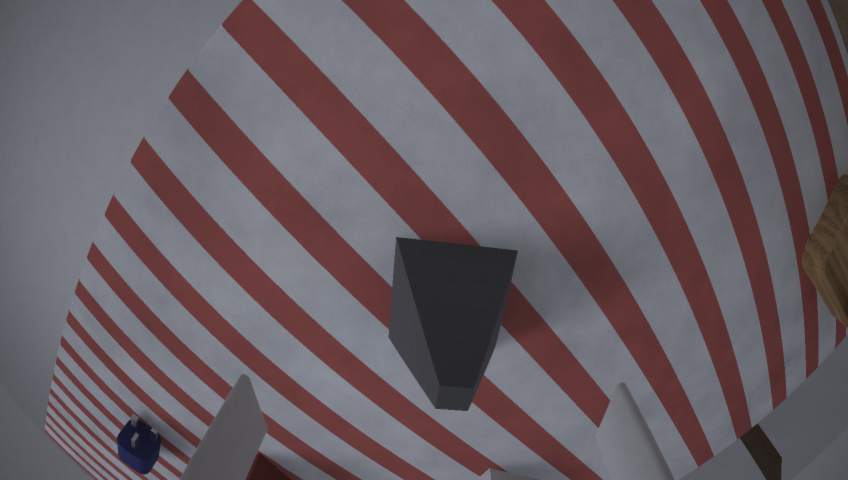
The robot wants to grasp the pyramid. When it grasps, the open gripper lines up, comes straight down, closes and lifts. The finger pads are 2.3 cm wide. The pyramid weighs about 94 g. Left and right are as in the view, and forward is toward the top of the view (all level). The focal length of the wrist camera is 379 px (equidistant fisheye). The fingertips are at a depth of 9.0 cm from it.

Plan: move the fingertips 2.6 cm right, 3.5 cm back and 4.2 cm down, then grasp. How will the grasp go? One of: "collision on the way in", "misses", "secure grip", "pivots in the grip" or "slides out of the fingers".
secure grip
